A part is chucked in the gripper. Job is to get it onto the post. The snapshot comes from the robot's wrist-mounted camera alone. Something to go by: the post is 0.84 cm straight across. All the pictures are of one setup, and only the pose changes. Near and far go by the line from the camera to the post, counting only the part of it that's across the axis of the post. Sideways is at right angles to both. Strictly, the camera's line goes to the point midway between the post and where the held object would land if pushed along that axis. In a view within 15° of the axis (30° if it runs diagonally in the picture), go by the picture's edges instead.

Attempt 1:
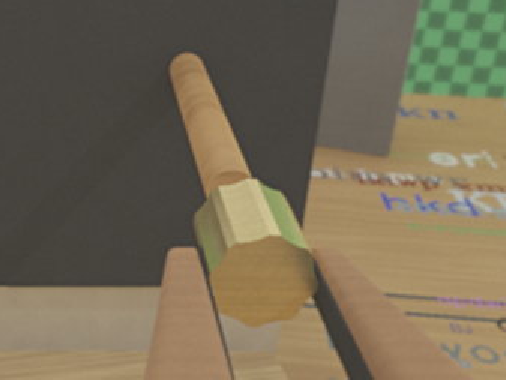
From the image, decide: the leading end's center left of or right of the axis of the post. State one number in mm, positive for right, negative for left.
0.0
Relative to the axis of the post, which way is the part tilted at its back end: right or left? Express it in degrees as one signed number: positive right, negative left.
0
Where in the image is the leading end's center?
(241, 221)

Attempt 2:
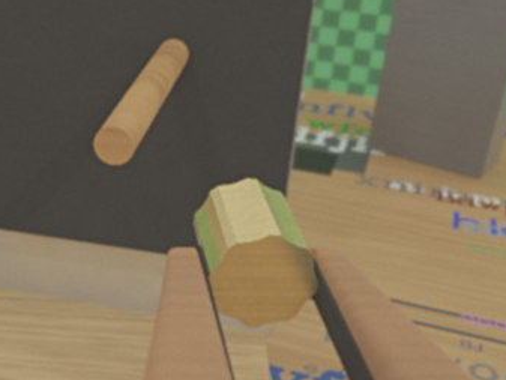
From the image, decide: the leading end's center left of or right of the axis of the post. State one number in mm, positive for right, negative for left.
26.5
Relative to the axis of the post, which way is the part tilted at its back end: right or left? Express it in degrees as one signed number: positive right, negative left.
15
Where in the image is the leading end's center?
(241, 221)

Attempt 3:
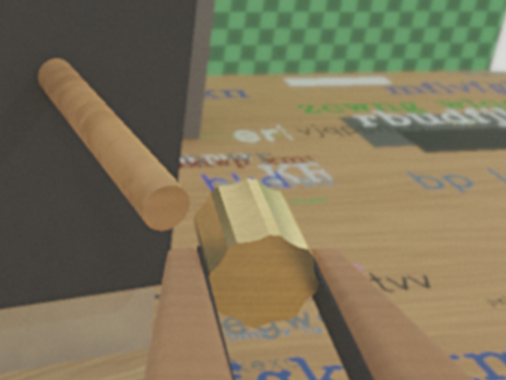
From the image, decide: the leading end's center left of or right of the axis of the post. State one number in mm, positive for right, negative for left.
7.5
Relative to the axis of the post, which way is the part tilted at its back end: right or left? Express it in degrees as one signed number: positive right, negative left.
-13
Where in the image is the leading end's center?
(241, 221)

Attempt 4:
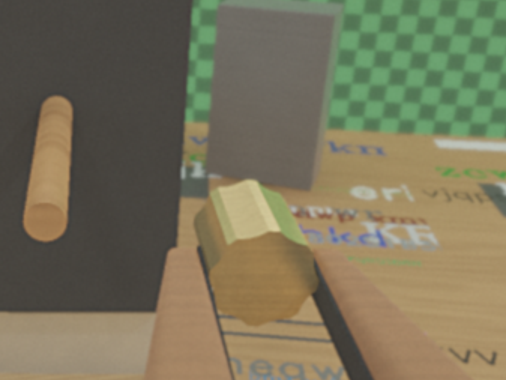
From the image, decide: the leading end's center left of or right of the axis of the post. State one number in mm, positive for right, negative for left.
34.2
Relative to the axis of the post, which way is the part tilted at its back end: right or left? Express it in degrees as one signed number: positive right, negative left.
0
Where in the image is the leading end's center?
(241, 223)

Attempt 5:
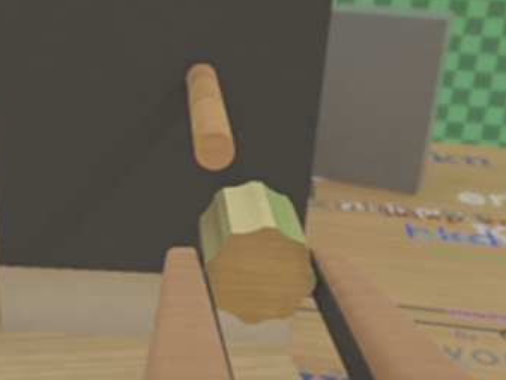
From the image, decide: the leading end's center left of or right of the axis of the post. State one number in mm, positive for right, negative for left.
3.0
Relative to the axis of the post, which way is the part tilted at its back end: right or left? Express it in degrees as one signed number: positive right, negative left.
0
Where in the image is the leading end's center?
(247, 226)

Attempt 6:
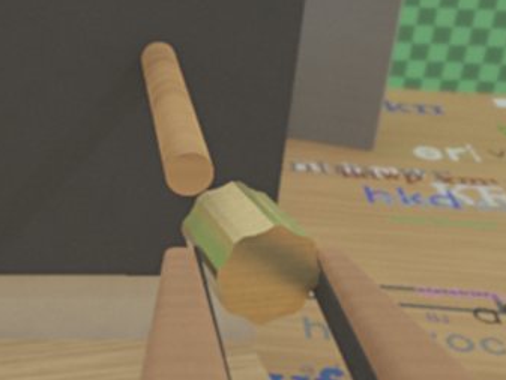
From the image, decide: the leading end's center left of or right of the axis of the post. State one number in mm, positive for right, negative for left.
3.6
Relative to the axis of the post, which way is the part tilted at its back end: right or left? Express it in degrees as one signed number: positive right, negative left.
11
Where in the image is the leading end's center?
(227, 226)

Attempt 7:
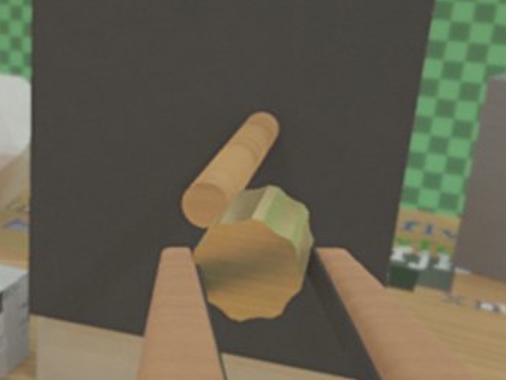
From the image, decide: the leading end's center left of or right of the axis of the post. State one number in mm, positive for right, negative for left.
10.6
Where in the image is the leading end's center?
(263, 231)
